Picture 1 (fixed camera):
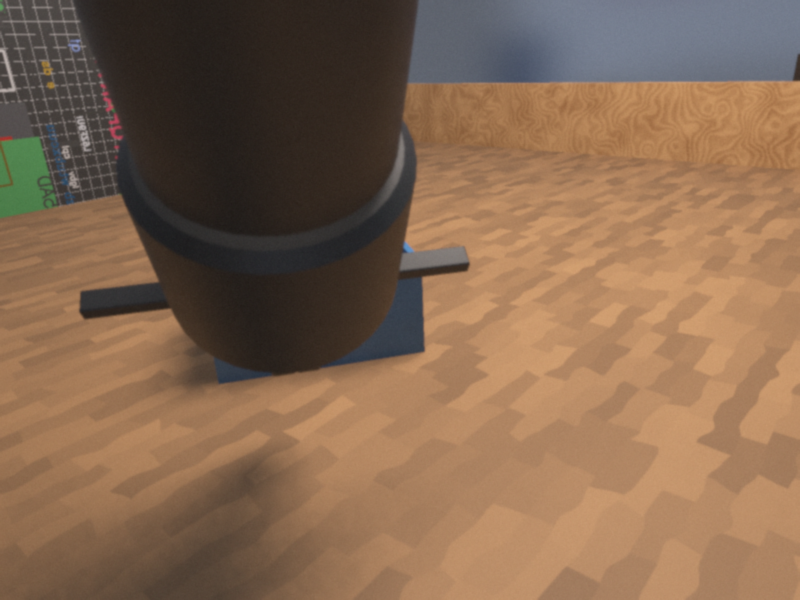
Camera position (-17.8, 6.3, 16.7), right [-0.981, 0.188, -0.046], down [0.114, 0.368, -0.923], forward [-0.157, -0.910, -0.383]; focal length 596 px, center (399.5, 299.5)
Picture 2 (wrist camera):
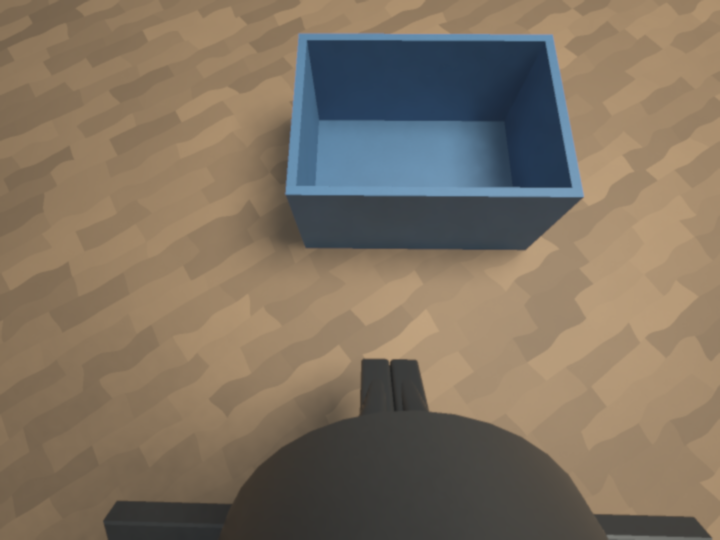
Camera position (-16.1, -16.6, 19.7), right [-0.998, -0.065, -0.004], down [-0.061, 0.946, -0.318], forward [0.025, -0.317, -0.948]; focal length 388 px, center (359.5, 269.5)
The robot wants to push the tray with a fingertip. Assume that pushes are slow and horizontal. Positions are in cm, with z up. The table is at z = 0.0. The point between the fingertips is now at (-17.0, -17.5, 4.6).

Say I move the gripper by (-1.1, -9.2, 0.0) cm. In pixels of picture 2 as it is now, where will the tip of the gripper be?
(421, 167)

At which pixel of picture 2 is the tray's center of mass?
(418, 156)

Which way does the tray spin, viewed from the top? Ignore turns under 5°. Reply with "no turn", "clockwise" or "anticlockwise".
no turn

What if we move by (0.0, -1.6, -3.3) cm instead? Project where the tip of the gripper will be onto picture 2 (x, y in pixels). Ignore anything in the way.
(385, 345)

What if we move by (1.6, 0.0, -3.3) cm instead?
(348, 378)
